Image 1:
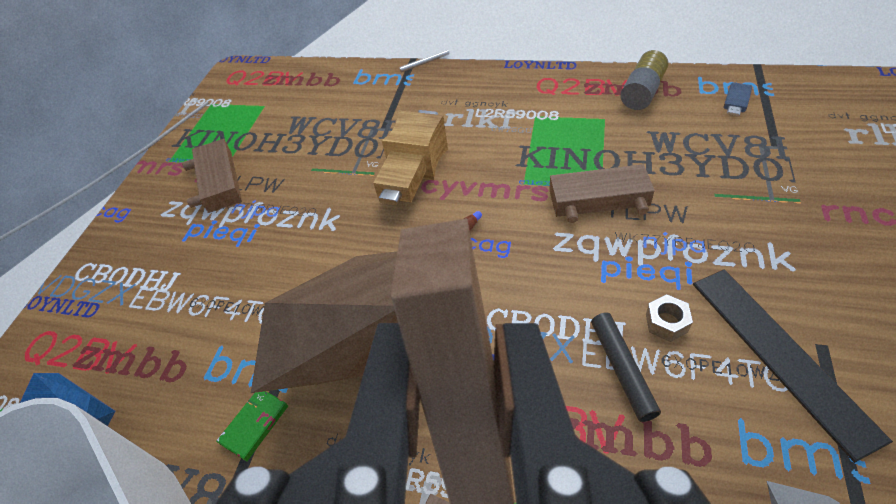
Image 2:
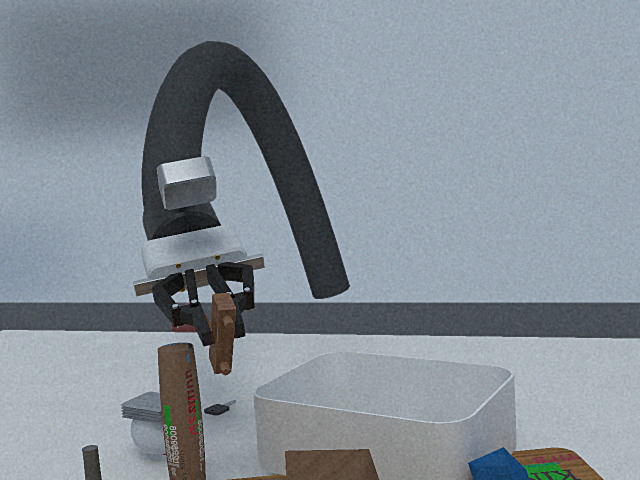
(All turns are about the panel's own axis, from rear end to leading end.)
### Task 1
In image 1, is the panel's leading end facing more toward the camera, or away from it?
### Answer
Away
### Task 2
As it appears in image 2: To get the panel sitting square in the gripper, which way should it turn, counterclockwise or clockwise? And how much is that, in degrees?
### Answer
10° counterclockwise
